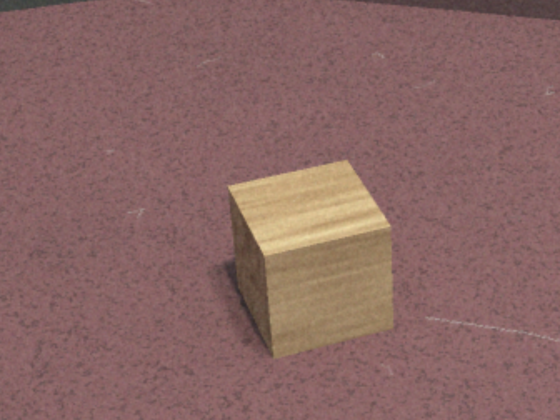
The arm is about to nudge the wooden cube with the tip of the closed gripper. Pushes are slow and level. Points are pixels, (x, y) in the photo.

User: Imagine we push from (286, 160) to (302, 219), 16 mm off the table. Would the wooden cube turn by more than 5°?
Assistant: No.
